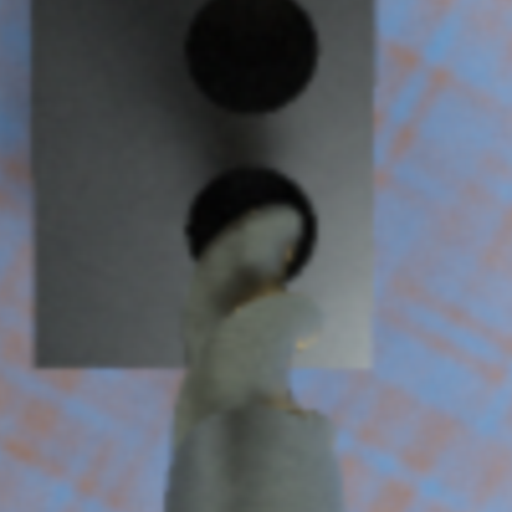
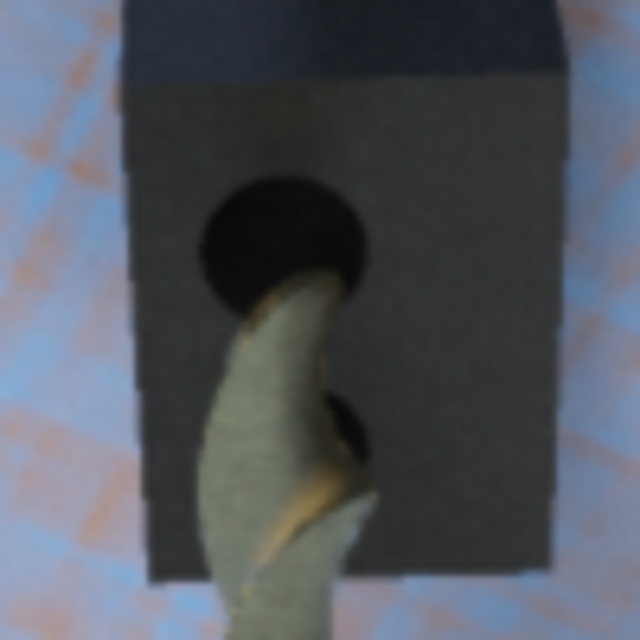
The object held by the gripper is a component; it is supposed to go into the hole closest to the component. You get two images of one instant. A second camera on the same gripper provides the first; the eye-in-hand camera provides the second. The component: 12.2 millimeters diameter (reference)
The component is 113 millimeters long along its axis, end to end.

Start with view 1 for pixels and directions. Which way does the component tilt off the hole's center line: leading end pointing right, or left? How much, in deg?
0.1 degrees left
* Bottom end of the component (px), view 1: [253, 259]
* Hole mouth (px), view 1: [251, 230]
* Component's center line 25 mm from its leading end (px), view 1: [253, 334]
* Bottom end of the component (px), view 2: [284, 331]
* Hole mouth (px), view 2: [284, 252]
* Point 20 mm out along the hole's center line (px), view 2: [288, 388]
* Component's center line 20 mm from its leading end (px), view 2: [287, 480]
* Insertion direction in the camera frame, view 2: [-0.01, -0.63, 0.78]
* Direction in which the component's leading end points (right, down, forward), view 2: [-0.01, -0.63, 0.78]
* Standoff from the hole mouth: 12 mm
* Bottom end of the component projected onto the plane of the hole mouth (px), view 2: [281, 254]
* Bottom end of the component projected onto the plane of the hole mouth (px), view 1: [253, 228]
